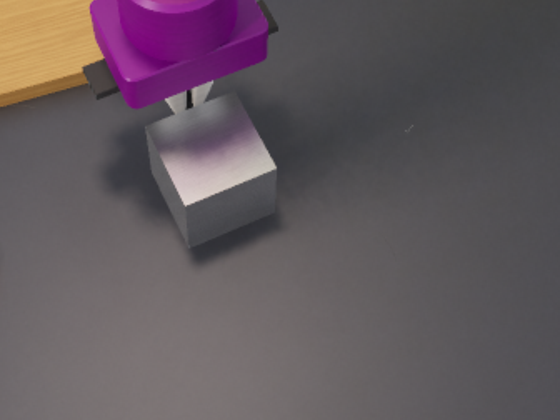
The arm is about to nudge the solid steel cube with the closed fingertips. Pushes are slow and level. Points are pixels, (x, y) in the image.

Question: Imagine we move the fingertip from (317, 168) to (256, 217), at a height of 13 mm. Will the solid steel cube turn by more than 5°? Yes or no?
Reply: Yes

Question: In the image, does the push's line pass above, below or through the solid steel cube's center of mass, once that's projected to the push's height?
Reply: Below it

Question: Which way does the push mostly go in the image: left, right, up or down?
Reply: left
